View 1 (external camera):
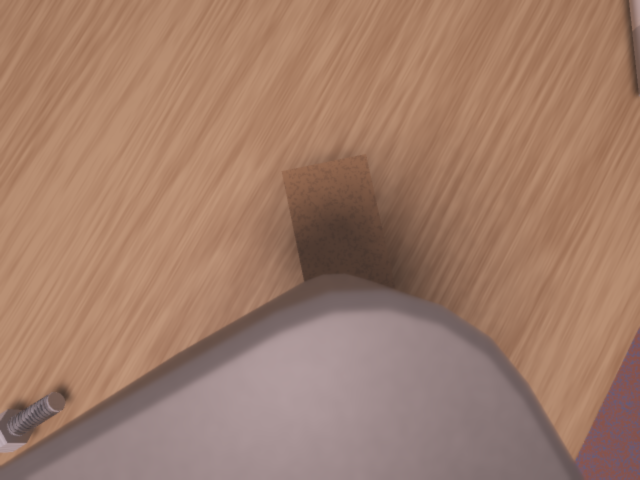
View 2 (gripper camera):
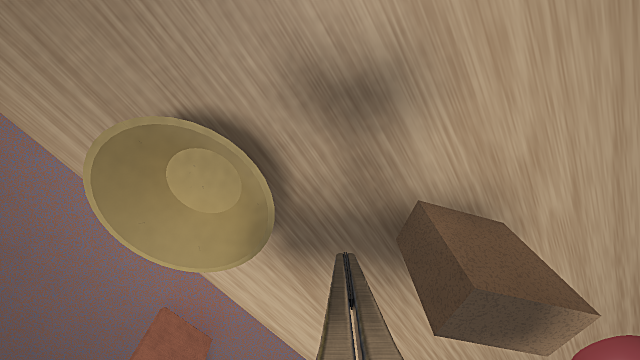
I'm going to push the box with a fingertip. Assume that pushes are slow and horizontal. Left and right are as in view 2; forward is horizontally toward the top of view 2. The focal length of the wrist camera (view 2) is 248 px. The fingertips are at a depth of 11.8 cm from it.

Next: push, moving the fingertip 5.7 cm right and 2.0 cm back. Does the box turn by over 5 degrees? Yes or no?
No
